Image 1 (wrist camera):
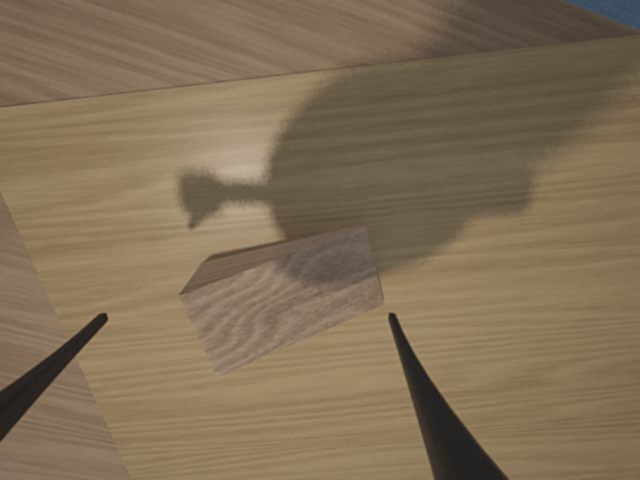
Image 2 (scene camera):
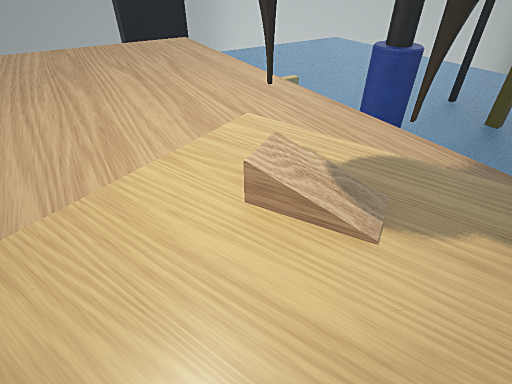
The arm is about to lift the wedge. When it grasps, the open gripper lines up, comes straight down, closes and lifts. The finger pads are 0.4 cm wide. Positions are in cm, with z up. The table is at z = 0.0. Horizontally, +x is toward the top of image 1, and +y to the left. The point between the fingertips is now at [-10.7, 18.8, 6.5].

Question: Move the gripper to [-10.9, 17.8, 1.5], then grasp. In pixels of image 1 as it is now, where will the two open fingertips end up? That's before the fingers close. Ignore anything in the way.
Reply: [185, 262] and [390, 262]

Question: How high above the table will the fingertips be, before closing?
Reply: 1.5 cm

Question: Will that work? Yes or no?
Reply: No

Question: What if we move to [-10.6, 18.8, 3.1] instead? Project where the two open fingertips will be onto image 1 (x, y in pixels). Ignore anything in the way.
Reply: [149, 272] and [374, 272]

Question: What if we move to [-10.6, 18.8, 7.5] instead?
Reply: [91, 332] and [393, 332]

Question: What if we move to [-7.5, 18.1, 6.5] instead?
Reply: [106, 235] and [415, 235]

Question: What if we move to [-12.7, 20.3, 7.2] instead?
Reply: [68, 373] and [346, 373]
